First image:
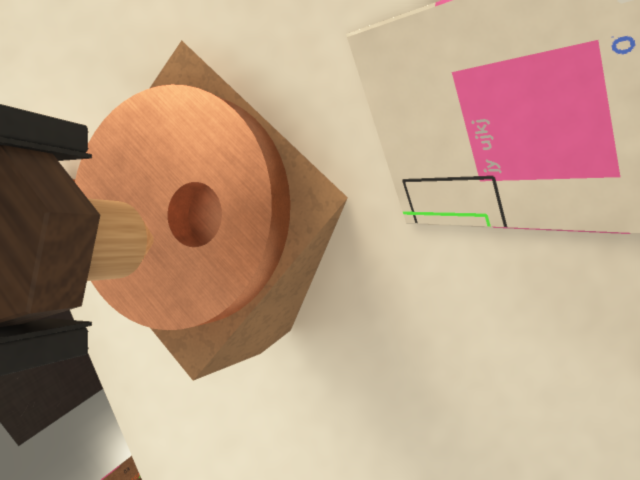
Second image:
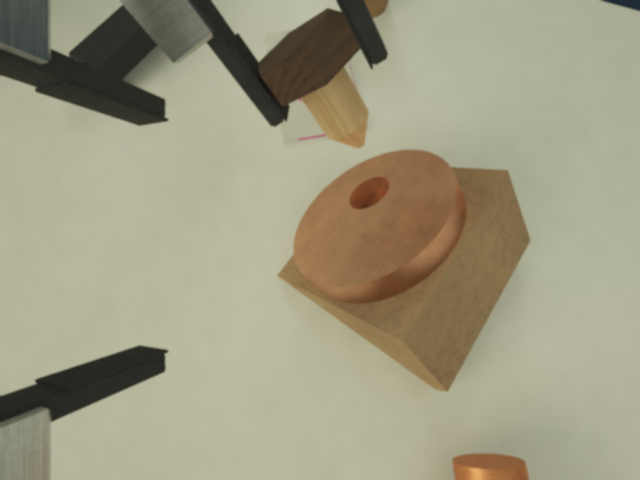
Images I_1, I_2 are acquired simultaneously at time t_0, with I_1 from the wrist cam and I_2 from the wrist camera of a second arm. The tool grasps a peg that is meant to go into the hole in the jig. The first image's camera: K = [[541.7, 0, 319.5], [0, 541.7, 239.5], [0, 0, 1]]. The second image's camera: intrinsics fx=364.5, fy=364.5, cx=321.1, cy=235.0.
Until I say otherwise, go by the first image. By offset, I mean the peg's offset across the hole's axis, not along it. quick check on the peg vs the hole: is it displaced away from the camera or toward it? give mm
toward the camera, 2 mm

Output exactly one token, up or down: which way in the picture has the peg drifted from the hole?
down
